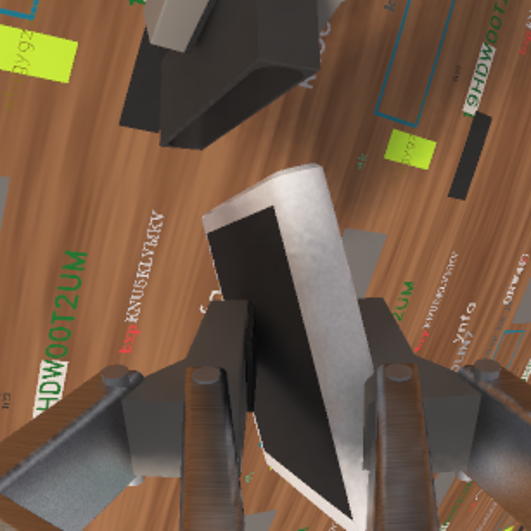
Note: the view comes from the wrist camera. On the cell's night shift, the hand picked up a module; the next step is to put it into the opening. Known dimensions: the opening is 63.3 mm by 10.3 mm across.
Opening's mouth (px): [224, 115]
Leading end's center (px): [248, 193]
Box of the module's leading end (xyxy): [205, 164, 311, 213]
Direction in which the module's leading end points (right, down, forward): [-0.25, -0.97, 0.06]
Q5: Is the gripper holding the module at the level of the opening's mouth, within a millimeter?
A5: No
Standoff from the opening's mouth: 19.2 mm
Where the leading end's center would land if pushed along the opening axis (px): [248, 106]
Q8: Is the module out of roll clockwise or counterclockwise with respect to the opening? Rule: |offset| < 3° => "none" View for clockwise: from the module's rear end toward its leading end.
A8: Counterclockwise
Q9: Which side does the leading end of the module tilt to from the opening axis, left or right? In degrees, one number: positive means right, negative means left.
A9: -14.2
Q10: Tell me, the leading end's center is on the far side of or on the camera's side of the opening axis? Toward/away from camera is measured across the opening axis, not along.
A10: Camera's side
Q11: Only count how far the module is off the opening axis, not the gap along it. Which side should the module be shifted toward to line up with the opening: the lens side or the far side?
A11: the far side
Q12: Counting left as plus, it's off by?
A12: -5.3 mm
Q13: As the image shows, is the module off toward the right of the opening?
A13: Yes
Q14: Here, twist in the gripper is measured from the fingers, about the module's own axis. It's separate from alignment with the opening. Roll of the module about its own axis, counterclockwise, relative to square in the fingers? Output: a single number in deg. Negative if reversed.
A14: -19.9
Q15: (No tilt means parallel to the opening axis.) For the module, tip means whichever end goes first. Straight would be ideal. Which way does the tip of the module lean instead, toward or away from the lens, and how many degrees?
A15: Toward the lens, 4.8°
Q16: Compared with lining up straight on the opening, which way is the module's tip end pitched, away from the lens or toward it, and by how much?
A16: Toward the lens, 4.8°
